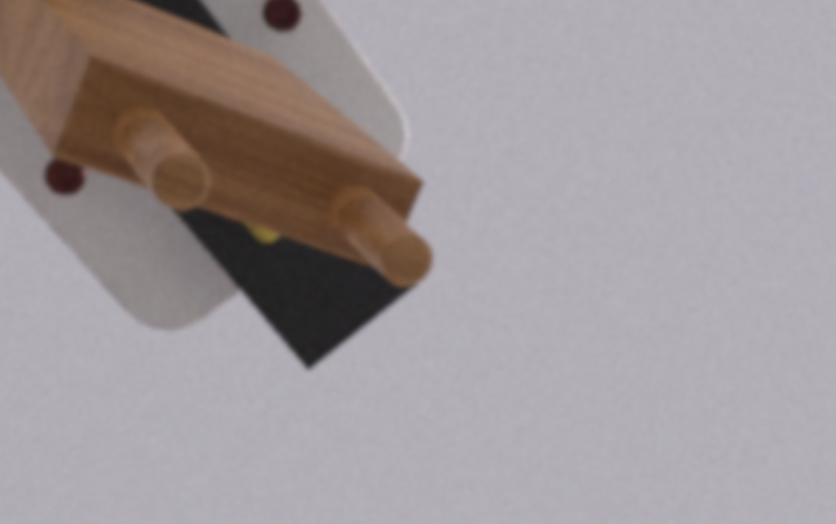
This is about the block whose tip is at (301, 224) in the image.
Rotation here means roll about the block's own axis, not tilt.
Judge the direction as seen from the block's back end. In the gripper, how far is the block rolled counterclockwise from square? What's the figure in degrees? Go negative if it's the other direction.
-31.0
